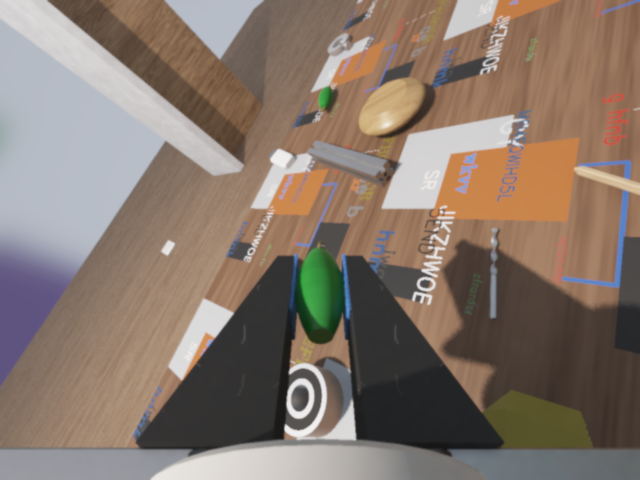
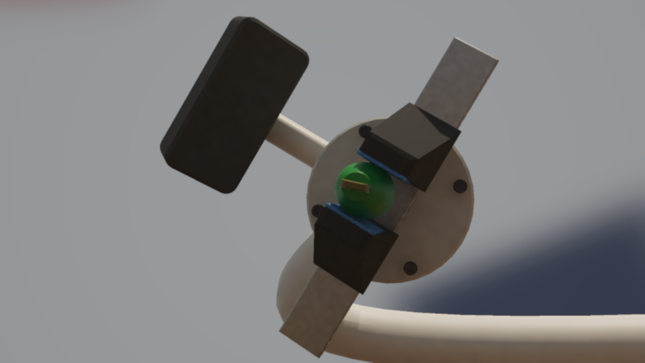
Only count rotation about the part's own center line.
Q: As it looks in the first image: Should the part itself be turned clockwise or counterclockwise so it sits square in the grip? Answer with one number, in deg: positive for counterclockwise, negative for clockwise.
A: 18.5
